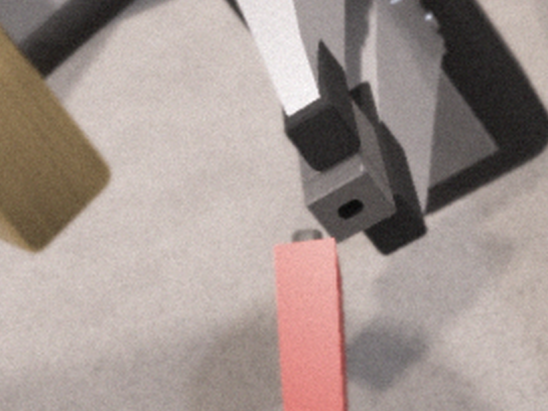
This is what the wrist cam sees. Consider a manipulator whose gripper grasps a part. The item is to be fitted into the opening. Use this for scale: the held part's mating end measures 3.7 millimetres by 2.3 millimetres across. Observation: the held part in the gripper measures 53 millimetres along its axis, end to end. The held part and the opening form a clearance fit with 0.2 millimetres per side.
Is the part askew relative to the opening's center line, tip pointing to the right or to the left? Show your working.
Tip at (307, 236)
20 mm back along its center line: (313, 357)
If it were straight, that would be at (323, 352)
The difference has a component of 10.5 px to the left
At about 9.85 px/mm, that's 10.5 / 9.85 = 1.1 mm
Its rear end leans asin(1.1 / 20) = 3° that way, so its tip points to the right
So: Right
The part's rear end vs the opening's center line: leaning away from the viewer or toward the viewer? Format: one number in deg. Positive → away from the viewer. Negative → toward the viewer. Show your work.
Tip at (307, 236)
20 mm back along its center line: (313, 357)
If it were straight, that would be at (323, 352)
The difference has a component of 4.1 px away from the viewer
At about 7.47 px/mm, that's 4.1 / 7.47 = 0.5 mm
Its rear end leans asin(0.5 / 20) = 1° that way, so its tip points toward the viewer
So: +1
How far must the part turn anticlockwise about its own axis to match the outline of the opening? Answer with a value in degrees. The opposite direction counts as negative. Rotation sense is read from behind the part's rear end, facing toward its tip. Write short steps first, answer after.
Across its tip, its midline runs from (291, 238) to (322, 234)
Matched to the opening, that would run from (293, 243) to (320, 229)
So it's rolled about 24° clockwise
So: +24
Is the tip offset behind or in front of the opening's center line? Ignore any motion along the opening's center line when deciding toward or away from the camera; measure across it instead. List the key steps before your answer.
Tip at (307, 236), opening at (350, 209)
Gap along the axis ≈ 25.3 mm
Pushed straight in, it lands at (291, 128)
Its miss has a component of 89.1 px toward the viewer
Scale that way ≈ 5.92 px/mm
Offset = 89.1 / 5.92 = 15.1 mm
So: In front
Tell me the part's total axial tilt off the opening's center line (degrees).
3
